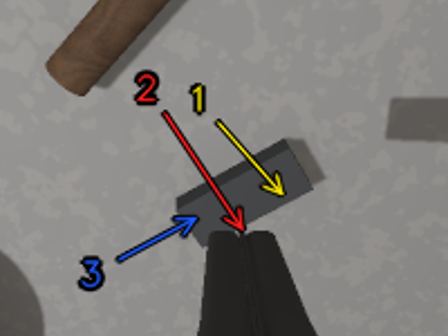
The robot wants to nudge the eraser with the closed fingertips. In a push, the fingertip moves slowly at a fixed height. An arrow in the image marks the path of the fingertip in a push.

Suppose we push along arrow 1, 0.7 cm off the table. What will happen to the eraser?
It slides, and turns clockwise by about 50° (seen from above).
